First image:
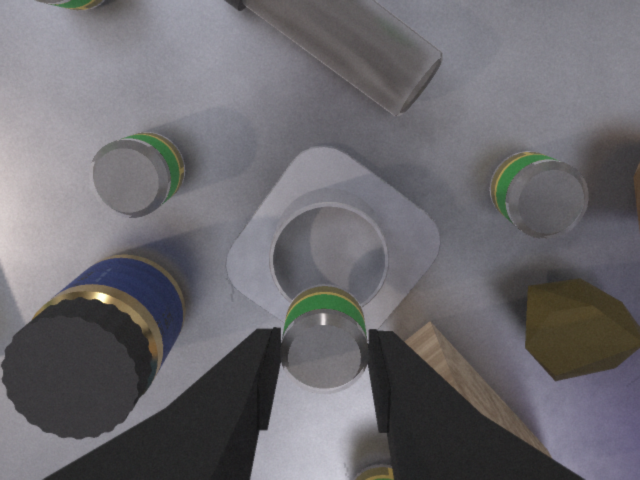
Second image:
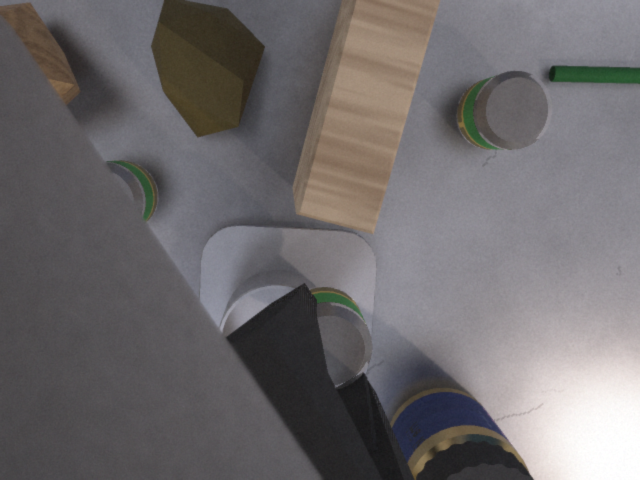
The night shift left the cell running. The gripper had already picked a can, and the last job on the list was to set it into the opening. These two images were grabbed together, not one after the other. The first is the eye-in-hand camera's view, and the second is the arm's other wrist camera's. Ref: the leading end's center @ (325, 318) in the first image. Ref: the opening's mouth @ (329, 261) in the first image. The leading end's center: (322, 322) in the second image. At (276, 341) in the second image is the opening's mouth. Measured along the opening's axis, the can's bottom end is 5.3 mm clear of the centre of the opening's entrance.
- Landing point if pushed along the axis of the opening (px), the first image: (325, 310)
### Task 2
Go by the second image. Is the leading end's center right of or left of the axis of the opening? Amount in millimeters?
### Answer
13.2 mm right
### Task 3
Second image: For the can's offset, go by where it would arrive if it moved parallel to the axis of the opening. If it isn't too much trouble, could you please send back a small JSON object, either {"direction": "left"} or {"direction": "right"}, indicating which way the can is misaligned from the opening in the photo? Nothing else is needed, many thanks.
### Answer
{"direction": "right"}
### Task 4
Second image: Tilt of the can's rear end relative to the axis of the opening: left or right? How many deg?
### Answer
0 degrees
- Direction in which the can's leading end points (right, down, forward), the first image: [0.01, -0.27, 0.96]
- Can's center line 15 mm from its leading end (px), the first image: (324, 341)
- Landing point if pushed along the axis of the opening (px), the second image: (321, 316)
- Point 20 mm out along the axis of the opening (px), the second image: (275, 366)
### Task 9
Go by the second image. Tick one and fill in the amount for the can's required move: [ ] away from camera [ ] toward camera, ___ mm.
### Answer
Away from camera, 6.3 mm
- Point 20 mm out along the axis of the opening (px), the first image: (328, 286)
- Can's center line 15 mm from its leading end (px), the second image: (326, 339)
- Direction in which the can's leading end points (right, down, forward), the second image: [-0.05, -0.15, 0.99]
